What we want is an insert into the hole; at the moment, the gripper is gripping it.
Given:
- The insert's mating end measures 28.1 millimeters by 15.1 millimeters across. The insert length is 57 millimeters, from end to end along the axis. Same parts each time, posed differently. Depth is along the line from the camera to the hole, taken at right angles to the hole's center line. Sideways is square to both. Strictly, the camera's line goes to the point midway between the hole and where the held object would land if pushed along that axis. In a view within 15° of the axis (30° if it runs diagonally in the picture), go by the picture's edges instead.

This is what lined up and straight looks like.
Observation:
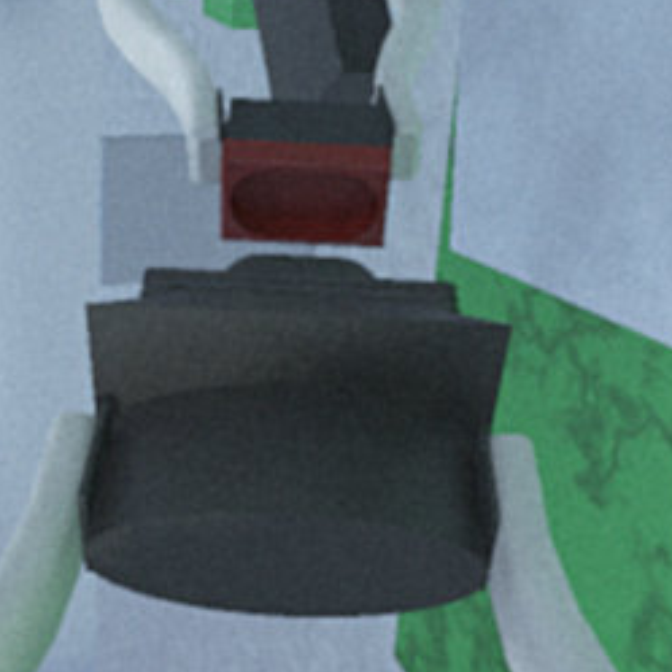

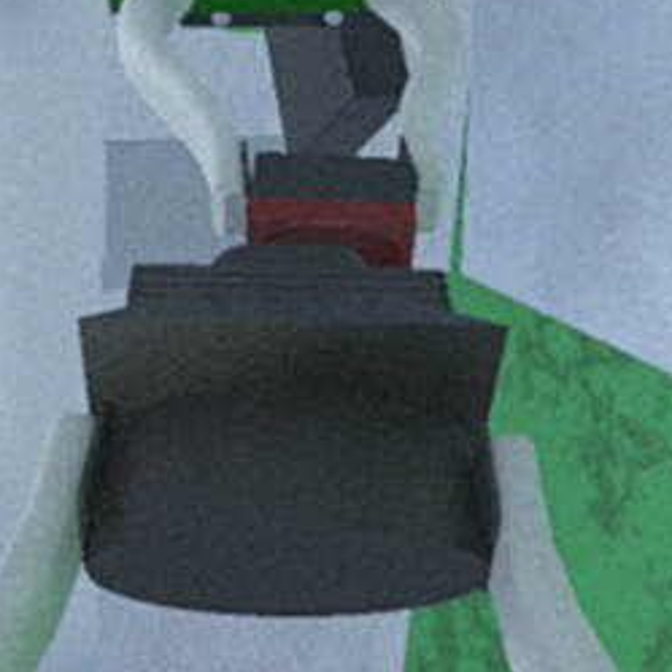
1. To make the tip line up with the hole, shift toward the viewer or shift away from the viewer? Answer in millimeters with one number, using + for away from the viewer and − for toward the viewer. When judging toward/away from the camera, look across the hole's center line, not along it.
+12.5
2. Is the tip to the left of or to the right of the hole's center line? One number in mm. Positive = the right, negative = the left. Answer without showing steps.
-7.4
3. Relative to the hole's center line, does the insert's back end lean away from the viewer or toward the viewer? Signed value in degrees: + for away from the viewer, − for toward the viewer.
+4.1
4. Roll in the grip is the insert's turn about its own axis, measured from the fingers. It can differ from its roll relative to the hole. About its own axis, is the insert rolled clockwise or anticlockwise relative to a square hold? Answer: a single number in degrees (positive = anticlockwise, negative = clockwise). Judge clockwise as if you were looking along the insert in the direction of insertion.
-0.1
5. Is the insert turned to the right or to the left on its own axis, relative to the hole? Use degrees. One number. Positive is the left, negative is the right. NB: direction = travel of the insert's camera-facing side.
0.0
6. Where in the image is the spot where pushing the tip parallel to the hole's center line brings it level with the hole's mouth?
[292, 208]
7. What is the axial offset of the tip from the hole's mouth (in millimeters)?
19.8 mm

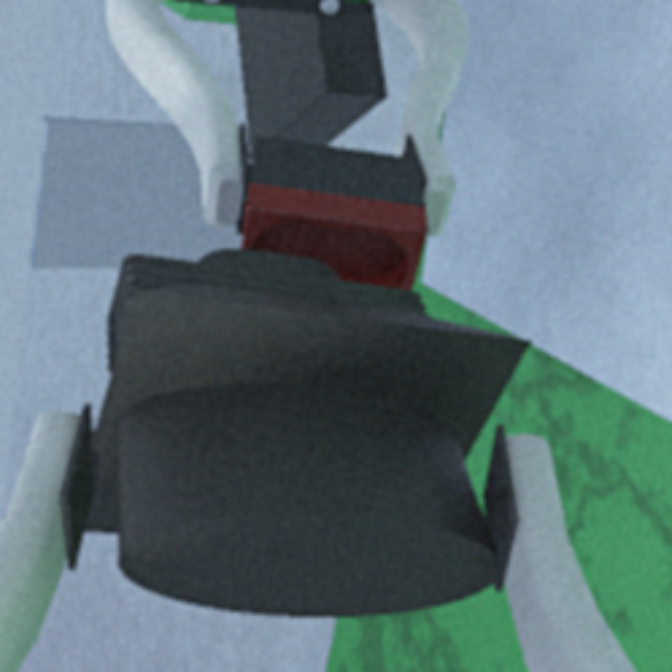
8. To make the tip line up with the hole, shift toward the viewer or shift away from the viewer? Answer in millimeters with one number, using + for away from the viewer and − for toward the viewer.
+1.0
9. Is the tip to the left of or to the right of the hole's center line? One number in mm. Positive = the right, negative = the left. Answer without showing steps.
-11.6
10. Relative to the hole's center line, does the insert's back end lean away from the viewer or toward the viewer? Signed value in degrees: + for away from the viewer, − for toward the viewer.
+0.9
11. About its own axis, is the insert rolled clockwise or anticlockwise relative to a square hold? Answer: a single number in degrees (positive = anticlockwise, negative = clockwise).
-15.0
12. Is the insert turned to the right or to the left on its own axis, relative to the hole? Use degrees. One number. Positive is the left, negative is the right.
-8.9
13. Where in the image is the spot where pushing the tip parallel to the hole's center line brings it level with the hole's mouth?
[265, 254]
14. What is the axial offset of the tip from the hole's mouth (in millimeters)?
8.7 mm

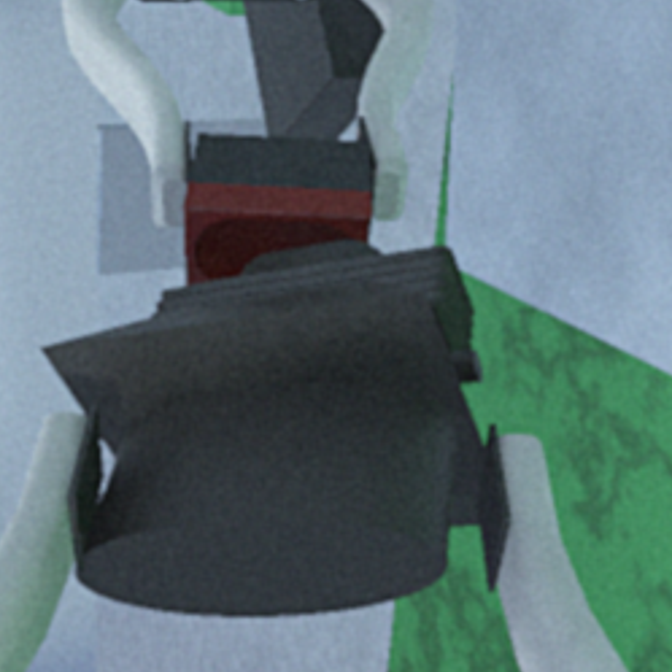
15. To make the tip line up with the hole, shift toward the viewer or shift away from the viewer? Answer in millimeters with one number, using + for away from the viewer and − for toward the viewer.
-0.5
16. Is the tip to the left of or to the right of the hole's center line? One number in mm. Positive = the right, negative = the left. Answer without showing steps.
+7.7
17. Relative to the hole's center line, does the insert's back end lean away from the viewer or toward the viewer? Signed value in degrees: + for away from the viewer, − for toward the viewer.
+3.4
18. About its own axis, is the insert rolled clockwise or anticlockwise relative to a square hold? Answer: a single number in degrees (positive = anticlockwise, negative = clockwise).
+22.6
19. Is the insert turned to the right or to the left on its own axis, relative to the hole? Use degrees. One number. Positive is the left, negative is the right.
+22.4
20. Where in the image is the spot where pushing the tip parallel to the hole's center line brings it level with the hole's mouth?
[319, 261]
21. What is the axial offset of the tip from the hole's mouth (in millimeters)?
4.6 mm

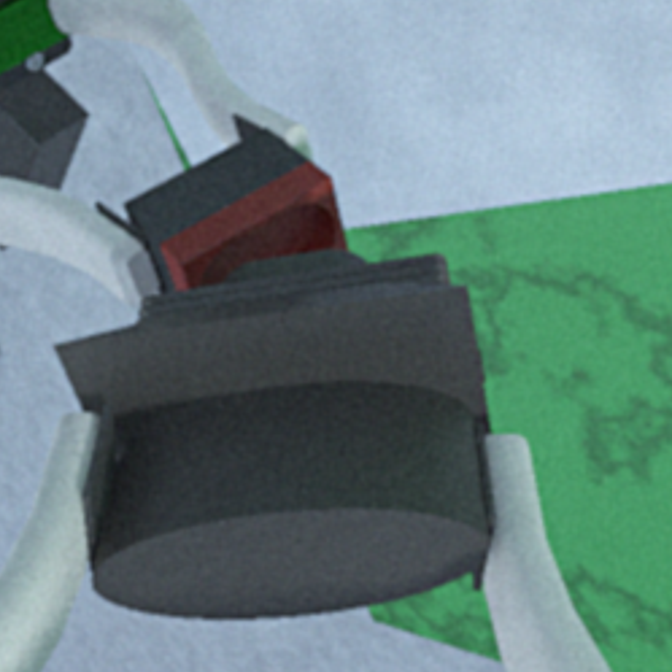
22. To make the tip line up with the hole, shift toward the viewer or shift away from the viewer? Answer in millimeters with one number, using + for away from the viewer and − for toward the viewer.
+0.1
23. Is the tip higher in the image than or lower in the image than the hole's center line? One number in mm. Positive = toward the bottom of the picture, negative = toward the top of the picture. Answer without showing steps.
0.0
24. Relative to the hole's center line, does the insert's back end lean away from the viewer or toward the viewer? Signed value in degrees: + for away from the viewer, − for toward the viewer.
-18.3
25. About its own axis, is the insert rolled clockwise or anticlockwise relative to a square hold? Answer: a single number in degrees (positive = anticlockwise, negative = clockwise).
+14.4
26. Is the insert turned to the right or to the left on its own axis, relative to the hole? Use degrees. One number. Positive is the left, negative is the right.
-0.3
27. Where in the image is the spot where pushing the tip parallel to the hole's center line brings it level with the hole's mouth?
[270, 259]
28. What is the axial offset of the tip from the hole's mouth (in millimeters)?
10.2 mm

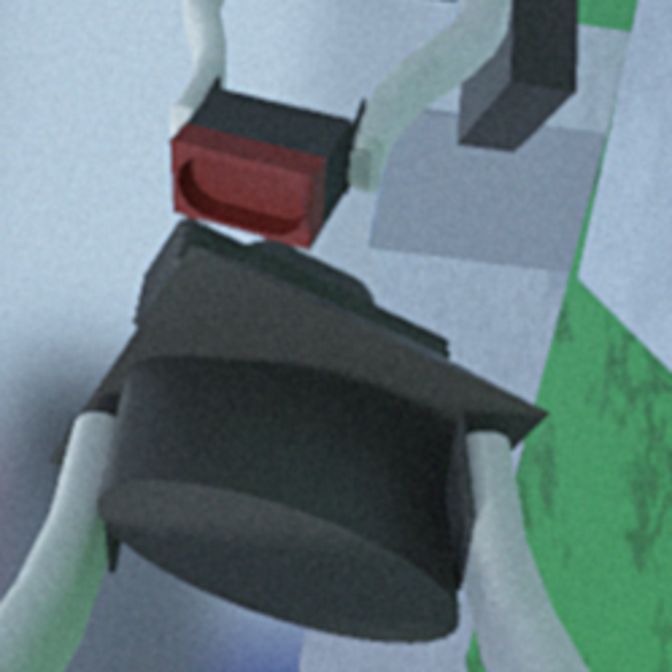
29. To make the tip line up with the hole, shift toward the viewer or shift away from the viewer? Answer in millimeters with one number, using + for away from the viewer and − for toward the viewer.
+21.1
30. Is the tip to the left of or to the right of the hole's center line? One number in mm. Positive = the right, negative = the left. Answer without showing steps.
+19.2
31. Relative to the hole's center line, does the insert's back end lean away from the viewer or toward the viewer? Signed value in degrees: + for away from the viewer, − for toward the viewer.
-10.6
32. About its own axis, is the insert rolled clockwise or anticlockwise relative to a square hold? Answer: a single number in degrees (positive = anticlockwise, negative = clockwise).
-27.8
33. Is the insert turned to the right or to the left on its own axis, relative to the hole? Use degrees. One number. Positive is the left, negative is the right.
-27.8
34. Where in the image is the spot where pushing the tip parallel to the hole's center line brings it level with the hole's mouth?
[361, 185]
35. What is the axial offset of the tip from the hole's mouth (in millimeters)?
32.8 mm

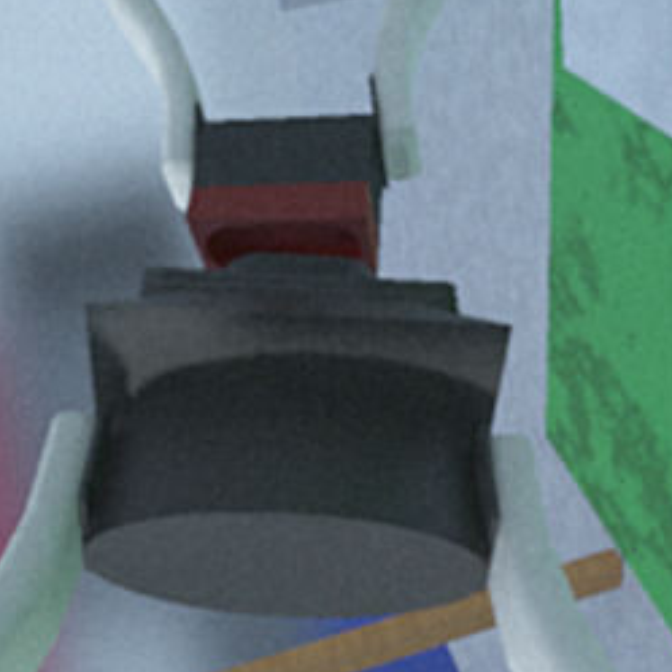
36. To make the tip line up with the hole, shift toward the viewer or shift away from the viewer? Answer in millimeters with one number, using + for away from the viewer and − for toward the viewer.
+2.3
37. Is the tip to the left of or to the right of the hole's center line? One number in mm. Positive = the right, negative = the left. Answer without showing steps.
+3.7
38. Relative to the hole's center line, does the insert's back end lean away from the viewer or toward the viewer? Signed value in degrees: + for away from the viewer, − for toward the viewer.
-17.4
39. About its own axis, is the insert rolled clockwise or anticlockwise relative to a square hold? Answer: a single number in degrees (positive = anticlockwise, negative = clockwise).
0.0
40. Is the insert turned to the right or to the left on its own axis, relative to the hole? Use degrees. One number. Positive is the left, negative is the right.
-10.6
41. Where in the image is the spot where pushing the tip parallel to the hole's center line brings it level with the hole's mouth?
[304, 245]
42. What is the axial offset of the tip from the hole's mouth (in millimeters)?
8.9 mm

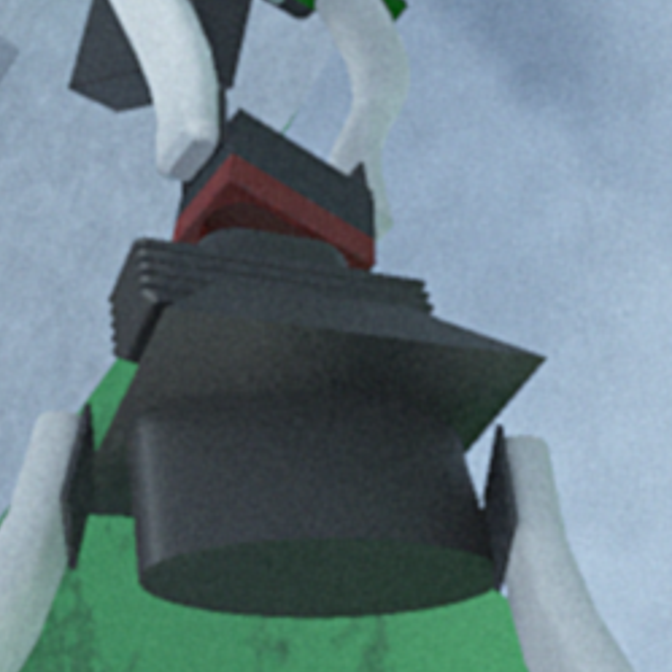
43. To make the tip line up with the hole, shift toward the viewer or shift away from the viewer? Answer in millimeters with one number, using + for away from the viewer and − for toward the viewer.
+6.1
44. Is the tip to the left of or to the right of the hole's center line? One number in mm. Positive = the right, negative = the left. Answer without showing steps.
-1.1
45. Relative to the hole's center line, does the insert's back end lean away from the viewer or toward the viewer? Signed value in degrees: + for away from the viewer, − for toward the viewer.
+8.9
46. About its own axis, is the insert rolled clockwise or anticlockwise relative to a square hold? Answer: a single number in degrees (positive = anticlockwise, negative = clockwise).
-21.0
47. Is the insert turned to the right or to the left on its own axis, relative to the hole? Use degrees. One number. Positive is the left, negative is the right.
+13.7
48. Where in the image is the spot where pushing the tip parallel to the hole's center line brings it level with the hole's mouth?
[269, 229]
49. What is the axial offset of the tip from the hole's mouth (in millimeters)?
9.7 mm
